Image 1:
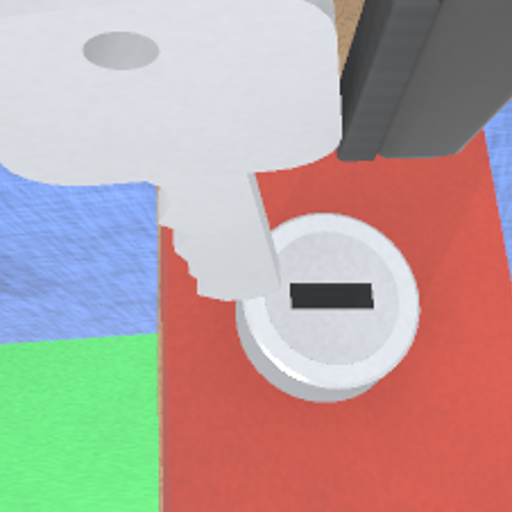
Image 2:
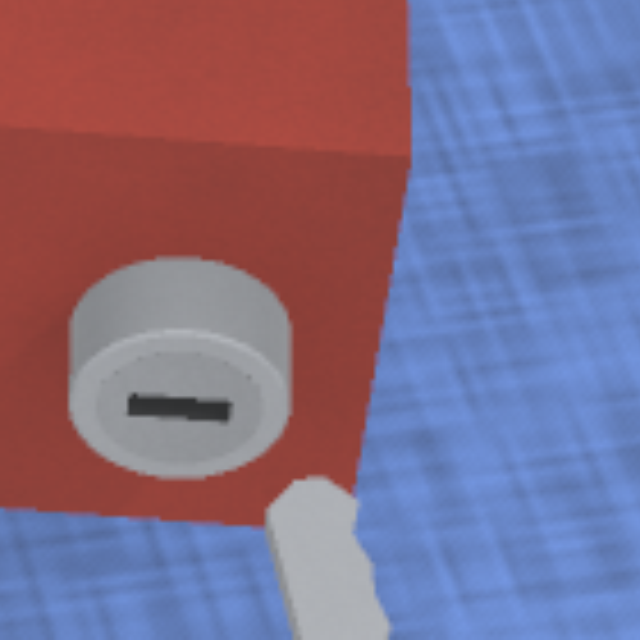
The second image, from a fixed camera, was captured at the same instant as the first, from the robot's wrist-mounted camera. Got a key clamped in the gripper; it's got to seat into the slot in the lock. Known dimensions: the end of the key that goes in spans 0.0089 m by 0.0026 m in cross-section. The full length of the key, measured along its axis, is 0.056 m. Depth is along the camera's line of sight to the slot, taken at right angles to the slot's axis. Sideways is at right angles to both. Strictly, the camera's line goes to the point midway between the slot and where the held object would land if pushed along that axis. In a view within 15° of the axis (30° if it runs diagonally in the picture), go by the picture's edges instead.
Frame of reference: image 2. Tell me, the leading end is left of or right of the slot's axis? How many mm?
Right, 11.3 mm

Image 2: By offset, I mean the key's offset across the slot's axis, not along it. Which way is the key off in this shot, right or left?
It's off to the right.

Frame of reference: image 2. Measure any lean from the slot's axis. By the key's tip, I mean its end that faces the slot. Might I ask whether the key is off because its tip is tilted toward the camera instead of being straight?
Yes

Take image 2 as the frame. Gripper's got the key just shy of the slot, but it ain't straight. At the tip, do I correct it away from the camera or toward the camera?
Away

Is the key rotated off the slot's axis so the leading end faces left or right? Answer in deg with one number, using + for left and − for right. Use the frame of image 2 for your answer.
12

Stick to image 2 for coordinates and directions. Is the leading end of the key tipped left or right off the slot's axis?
Left

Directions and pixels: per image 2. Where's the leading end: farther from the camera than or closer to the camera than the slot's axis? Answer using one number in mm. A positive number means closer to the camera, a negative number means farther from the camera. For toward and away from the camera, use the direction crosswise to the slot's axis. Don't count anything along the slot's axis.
0.4
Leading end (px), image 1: x=238, y=287
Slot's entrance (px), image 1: x=331, y=296
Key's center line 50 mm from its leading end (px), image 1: x=128, y=36
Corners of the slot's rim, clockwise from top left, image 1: x=289, y=283, x=371, y=283, x=374, y=308, x=291, y=309
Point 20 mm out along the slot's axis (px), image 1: x=369, y=239
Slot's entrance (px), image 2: x=179, y=407
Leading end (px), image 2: x=308, y=488
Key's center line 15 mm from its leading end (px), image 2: x=344, y=622
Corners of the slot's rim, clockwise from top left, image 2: x=129, y=393, x=232, y=401, x=229, y=422, x=126, y=414
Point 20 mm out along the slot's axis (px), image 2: x=178, y=581
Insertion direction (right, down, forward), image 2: [0.03, -0.65, 0.76]
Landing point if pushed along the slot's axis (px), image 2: x=307, y=405
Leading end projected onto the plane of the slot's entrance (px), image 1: x=230, y=311

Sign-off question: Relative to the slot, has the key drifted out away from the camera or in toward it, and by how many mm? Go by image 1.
In toward the camera, 6.9 mm

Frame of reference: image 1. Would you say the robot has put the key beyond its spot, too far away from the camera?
No
